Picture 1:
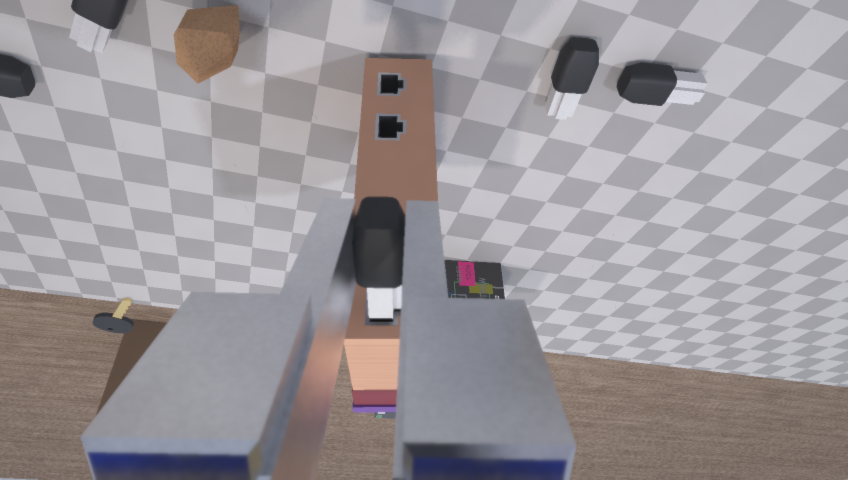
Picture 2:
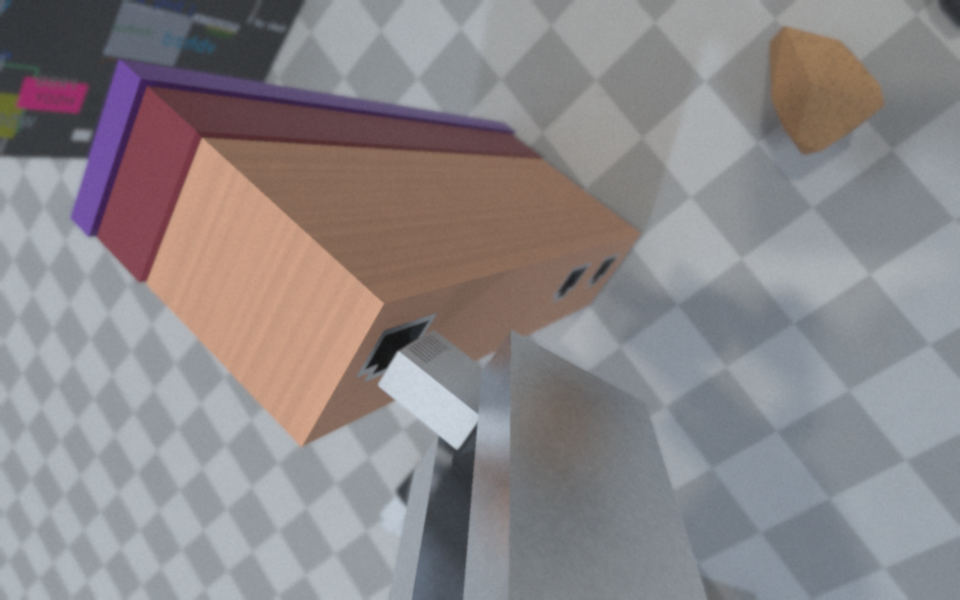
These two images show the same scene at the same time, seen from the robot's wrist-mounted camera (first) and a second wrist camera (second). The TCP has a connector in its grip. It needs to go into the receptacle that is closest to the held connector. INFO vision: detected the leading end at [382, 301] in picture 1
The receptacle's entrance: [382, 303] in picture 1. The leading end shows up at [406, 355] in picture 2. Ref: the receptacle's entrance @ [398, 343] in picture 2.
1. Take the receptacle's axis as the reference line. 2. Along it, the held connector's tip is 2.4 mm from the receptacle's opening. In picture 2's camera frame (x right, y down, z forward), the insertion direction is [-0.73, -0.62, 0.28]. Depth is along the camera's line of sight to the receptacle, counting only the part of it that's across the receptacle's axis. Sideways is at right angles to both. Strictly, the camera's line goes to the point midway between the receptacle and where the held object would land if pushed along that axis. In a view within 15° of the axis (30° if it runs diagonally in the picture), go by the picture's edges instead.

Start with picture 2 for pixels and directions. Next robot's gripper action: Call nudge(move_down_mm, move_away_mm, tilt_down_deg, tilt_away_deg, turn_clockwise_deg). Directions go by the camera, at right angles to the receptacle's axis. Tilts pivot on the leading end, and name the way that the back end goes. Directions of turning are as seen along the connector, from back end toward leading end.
nudge(-0.5, 0.6, 4, -7, -1)
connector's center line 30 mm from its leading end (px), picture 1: [379, 226]
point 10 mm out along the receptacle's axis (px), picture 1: [381, 285]
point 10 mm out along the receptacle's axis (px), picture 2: [445, 387]
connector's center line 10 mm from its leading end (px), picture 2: [458, 397]
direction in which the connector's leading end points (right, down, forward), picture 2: [-0.79, -0.60, 0.16]
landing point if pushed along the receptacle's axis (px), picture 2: [395, 345]
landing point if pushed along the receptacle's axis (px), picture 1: [382, 305]
